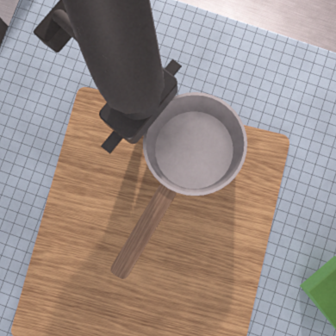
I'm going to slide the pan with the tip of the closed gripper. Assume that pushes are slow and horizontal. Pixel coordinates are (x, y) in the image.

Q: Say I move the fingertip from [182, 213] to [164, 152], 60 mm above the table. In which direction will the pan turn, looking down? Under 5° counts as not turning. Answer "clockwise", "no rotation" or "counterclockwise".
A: clockwise
